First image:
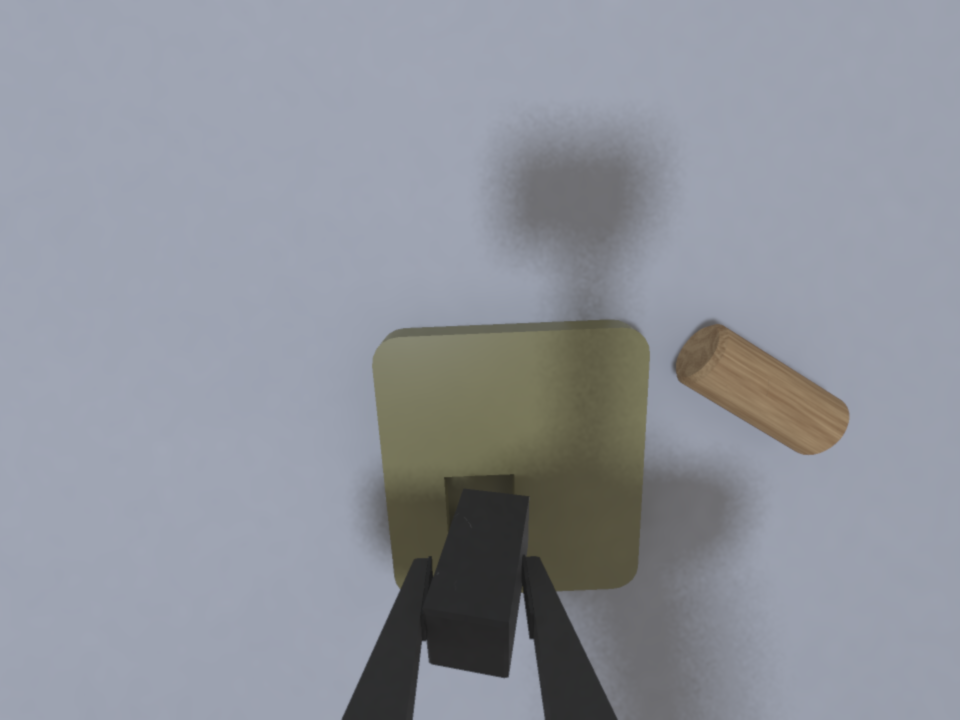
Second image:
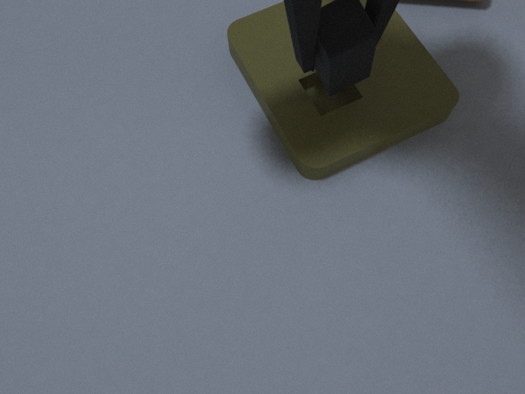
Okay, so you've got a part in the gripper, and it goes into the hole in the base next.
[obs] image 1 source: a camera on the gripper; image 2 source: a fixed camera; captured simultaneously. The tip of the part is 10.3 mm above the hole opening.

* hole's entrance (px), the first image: (480, 506)
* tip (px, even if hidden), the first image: (496, 515)
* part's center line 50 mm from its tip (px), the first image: (465, 646)
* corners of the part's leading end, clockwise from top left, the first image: (467, 489), (526, 496), (525, 540), (469, 533)
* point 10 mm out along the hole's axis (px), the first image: (480, 521)
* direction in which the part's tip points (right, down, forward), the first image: [0.20, -0.44, 0.88]
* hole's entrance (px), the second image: (330, 88)
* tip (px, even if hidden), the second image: (339, 69)
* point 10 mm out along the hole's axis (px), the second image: (332, 77)
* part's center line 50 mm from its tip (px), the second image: (341, 23)
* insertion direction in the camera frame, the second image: [0.02, 0.38, 0.93]
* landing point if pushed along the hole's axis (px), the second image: (337, 80)
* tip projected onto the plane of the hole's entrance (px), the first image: (495, 499)
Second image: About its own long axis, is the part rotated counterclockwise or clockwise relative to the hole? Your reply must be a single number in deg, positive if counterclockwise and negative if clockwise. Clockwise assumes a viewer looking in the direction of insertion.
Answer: -2
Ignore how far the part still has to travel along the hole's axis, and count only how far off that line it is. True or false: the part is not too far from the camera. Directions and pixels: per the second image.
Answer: False
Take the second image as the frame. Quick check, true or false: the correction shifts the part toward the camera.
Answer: True
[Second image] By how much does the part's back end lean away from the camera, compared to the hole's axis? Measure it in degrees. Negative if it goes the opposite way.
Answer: -16
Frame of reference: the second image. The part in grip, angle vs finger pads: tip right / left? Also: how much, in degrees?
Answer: right, 12 deg
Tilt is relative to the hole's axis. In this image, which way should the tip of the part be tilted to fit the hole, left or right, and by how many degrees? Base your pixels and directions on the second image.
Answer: Left, 4 degrees
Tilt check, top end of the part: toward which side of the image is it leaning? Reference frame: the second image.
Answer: Left
